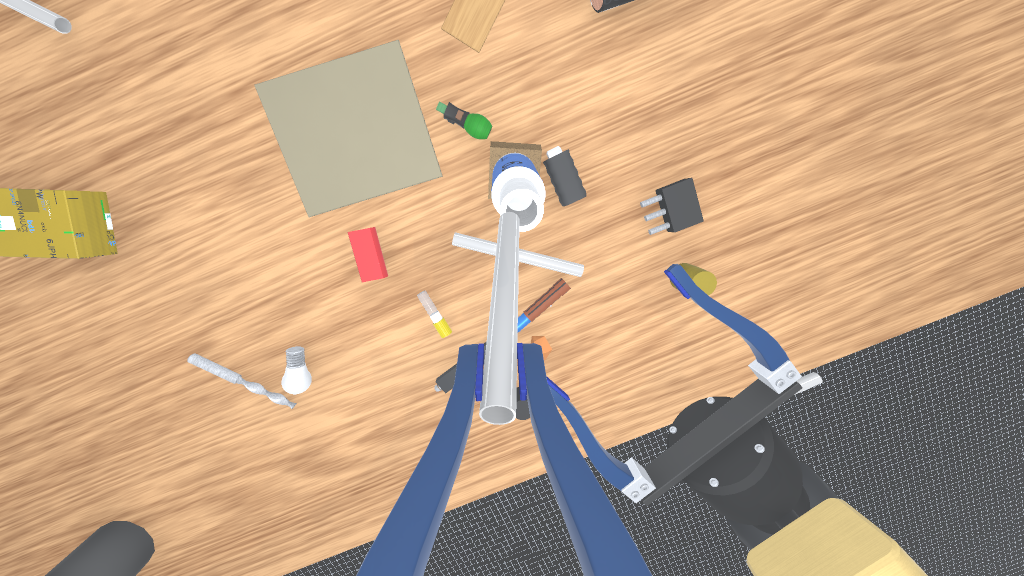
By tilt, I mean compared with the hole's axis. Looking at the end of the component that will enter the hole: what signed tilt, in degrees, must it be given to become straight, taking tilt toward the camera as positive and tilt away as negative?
-12°
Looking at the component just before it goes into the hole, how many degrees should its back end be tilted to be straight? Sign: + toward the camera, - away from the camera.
+12°
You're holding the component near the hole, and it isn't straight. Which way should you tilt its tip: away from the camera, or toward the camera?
away
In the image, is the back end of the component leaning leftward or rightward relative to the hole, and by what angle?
Leftward, 5°
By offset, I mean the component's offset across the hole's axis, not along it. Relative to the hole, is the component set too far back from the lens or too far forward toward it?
Too far back from the lens, 0.9 mm.
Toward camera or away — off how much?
0.9 mm away from the camera.
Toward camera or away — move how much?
0.9 mm toward the camera.
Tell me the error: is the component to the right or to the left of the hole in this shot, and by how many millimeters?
To the left, 7.5 millimeters
